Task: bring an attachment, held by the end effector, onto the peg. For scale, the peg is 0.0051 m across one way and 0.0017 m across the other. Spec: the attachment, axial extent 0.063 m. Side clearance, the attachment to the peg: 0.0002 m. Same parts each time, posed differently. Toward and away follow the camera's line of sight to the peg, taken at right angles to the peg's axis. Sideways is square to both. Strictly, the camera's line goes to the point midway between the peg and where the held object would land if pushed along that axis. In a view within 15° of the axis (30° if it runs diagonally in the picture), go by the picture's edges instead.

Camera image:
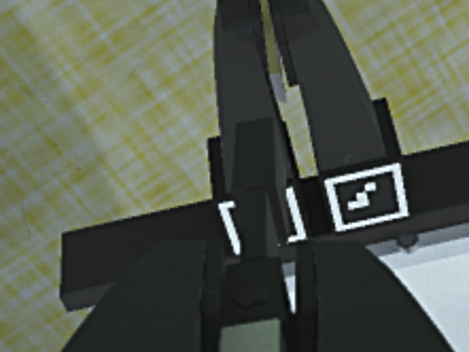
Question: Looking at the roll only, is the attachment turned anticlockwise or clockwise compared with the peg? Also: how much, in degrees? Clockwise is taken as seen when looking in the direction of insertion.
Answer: 2 degrees clockwise
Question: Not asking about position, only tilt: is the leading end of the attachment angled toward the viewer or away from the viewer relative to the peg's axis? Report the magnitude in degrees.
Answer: 1 degree away
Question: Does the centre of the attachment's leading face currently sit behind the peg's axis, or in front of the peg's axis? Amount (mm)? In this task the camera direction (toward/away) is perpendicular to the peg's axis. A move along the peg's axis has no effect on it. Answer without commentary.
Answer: 1.8 mm in front
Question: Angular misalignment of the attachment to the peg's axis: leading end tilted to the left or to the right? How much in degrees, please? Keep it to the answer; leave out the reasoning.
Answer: 3 degrees right
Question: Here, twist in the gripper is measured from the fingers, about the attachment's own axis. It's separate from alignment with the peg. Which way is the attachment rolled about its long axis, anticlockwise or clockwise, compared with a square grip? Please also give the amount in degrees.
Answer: 12 degrees anticlockwise
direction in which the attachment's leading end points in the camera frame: [-0.02, -0.54, 0.84]
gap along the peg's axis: 22.1 mm

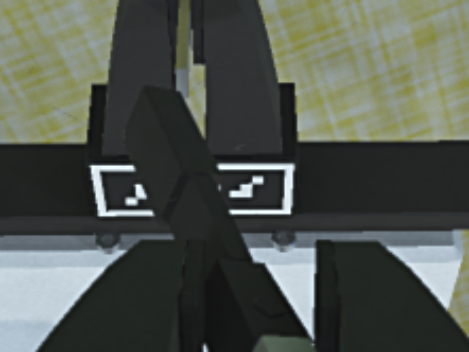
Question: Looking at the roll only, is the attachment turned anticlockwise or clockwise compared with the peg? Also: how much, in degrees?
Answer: 24 degrees clockwise
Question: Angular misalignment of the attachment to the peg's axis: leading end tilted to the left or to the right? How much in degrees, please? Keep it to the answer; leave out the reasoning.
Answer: 18 degrees left
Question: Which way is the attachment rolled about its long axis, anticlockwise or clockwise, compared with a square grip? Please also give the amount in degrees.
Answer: 25 degrees clockwise
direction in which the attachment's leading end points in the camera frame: [-0.35, -0.65, 0.68]
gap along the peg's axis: 7.3 mm

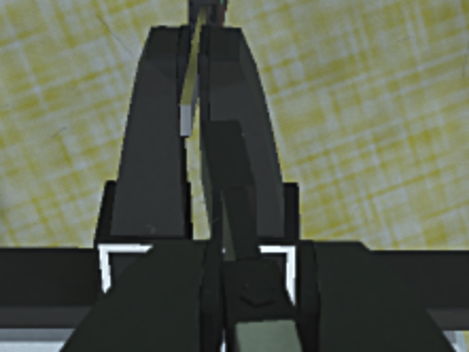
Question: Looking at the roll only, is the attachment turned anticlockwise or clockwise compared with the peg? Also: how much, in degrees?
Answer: 0 degrees
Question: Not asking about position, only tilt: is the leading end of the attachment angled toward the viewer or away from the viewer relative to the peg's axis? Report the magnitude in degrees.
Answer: 5 degrees toward
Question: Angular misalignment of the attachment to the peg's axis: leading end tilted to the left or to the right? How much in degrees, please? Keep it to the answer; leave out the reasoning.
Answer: 8 degrees left
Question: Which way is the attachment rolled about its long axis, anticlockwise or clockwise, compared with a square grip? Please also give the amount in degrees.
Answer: 0 degrees
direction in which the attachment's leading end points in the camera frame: [-0.15, -0.53, 0.83]
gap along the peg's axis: 11.9 mm

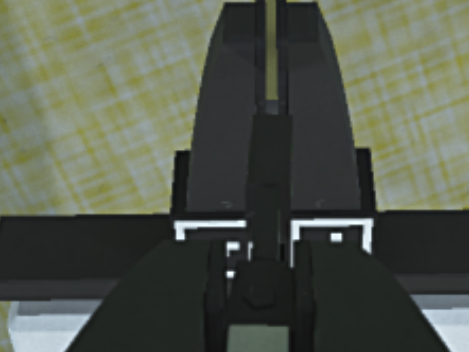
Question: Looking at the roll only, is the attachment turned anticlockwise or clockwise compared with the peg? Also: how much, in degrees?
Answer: 1 degree clockwise
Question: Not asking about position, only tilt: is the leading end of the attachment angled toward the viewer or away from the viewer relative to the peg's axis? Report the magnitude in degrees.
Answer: 1 degree toward
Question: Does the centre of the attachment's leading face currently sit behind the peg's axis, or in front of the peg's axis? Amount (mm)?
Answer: 0.0 mm
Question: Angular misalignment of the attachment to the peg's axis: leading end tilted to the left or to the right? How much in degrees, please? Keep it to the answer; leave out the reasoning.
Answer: 2 degrees right
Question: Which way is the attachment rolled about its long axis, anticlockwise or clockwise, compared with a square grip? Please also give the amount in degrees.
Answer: 0 degrees
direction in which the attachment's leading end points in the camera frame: [0.01, -0.56, 0.83]
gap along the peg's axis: 8.6 mm

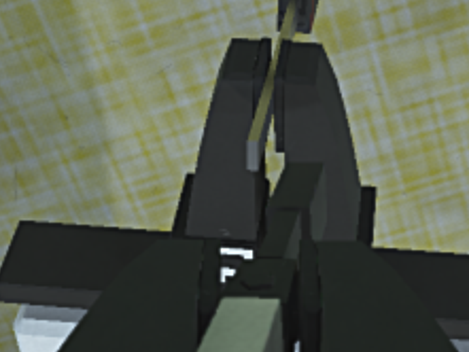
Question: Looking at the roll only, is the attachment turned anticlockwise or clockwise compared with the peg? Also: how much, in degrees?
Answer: 6 degrees anticlockwise
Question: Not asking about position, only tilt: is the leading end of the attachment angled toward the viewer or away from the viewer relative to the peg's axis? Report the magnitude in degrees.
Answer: 11 degrees away
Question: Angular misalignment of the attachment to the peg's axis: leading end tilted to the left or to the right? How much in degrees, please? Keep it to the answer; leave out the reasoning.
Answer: 4 degrees right
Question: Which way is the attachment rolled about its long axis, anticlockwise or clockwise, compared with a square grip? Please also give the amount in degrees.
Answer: 4 degrees anticlockwise
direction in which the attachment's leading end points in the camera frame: [0.12, -0.36, 0.92]
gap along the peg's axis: 9.0 mm

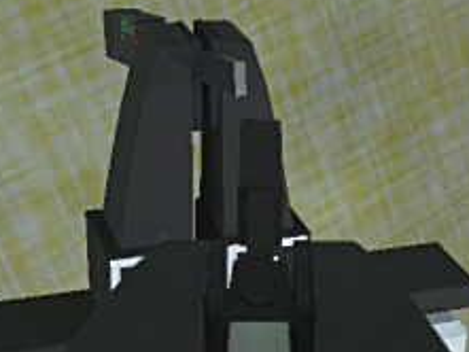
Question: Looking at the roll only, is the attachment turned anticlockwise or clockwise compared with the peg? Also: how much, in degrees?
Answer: 0 degrees
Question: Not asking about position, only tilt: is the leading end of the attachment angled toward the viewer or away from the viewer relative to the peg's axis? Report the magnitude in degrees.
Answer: 8 degrees away
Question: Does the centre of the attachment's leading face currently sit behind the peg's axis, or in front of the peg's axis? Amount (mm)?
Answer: 3.2 mm behind
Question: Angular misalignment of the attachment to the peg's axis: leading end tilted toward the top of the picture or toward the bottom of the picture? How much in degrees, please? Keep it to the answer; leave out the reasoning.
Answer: 24 degrees up
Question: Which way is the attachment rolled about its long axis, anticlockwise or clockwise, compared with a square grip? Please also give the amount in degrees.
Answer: 0 degrees
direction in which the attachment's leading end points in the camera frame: [-0.02, -0.54, 0.84]
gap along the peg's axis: 12.2 mm

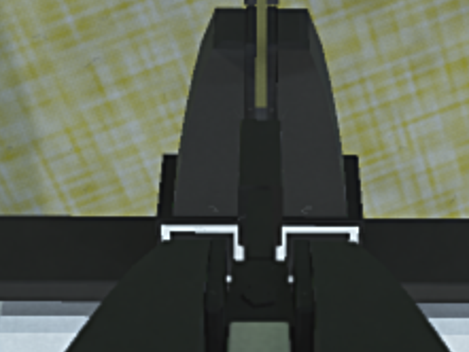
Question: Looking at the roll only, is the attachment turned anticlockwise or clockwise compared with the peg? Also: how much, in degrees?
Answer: 0 degrees
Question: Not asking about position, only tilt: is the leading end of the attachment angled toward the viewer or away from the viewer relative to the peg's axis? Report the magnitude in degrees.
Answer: 0 degrees
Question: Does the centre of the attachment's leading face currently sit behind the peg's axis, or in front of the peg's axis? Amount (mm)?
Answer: 0.0 mm
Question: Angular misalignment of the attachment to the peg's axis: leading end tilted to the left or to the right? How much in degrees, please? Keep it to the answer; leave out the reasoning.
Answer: 0 degrees
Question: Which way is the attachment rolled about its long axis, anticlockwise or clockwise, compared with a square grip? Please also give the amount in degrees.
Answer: 0 degrees
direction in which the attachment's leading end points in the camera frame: [-0.02, -0.54, 0.84]
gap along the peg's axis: 8.1 mm

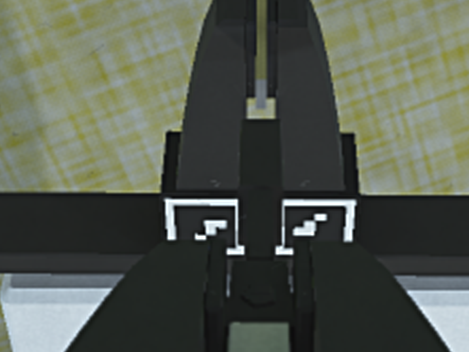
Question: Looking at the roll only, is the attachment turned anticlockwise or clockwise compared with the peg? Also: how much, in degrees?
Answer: 0 degrees
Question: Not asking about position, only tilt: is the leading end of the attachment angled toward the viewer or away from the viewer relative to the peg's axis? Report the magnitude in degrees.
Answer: 0 degrees
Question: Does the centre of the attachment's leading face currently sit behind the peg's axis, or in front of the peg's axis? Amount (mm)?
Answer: 0.1 mm behind
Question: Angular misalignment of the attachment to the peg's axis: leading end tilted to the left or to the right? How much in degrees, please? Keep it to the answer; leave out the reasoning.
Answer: 0 degrees
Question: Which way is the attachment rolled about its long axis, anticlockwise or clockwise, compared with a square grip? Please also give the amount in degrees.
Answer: 0 degrees
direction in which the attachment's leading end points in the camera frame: [-0.02, -0.54, 0.84]
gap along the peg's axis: 17.3 mm
